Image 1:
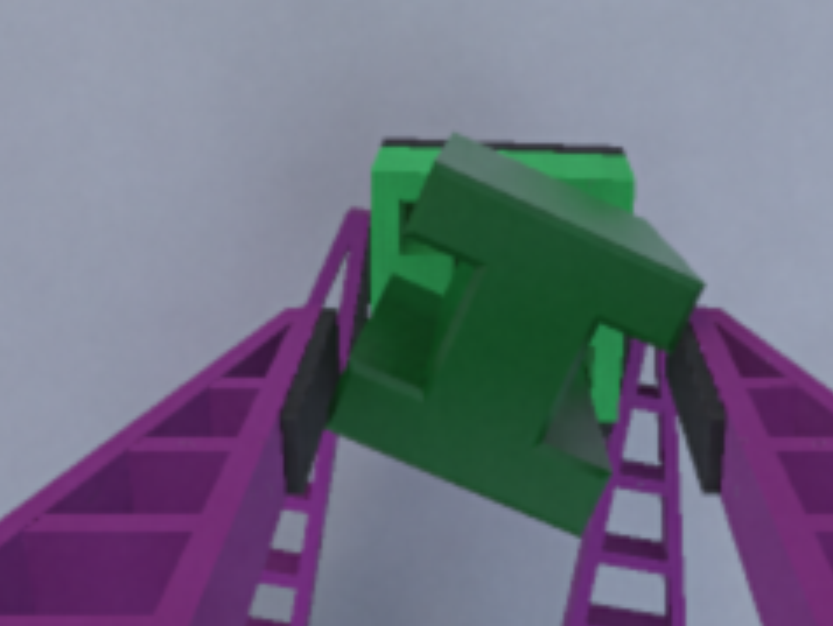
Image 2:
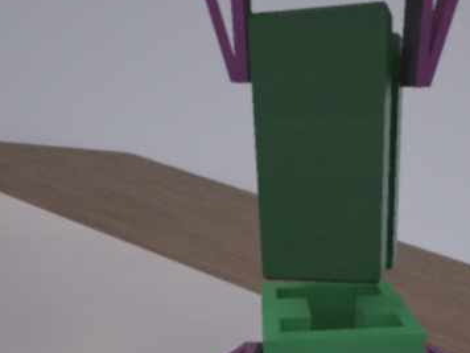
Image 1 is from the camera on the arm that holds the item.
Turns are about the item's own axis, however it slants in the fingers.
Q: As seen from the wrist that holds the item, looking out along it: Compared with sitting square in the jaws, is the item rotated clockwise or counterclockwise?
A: clockwise
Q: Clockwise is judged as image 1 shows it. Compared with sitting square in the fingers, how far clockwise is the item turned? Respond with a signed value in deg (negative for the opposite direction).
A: 24
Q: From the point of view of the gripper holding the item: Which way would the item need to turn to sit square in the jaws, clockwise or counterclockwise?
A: counterclockwise
